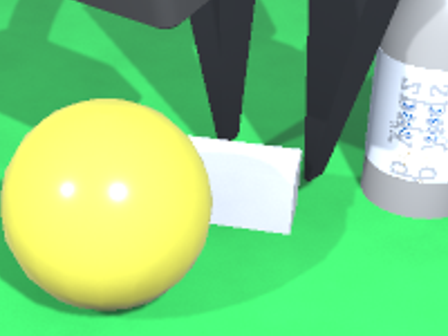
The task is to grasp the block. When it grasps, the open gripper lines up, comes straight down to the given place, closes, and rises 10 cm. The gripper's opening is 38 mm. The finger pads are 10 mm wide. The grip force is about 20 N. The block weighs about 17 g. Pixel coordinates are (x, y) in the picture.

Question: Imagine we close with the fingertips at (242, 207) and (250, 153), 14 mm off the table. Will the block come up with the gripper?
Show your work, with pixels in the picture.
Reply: Way in: clear.
The fingers overlap it by 8 mm from their tips.
Width at the pads: 21 mm
Once gripped, the pads press on it head-on.
Weight: about 17 g
Center of mass: (238, 184), 3 mm horizontally from the middle of where it's gripped
The pads can hold that.
Answer: Yes.
